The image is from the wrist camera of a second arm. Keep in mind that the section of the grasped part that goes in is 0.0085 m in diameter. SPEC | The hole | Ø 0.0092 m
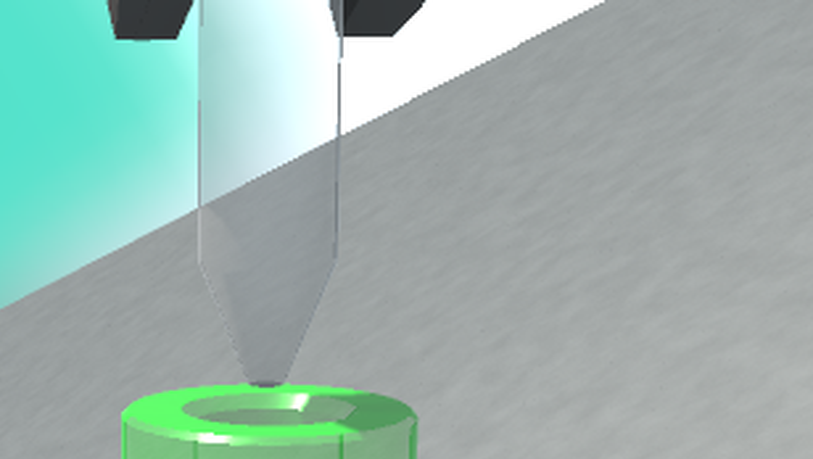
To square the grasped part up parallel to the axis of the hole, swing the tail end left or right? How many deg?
0°
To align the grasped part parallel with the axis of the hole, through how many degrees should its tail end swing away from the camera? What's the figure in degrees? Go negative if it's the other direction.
0
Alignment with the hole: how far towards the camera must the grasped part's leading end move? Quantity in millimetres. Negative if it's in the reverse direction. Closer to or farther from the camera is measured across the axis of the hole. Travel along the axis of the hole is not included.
0
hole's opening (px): (269, 408)
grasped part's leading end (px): (265, 384)
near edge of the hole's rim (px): (269, 423)
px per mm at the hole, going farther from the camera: 3.0
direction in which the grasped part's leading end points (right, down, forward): [0.00, 0.96, 0.29]
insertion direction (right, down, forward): [0.00, 0.96, 0.29]
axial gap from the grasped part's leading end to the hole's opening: 2 mm
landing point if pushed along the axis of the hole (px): (265, 408)
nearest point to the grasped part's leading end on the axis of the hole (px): (269, 384)
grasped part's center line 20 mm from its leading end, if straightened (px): (270, 48)
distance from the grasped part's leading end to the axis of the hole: 0 mm
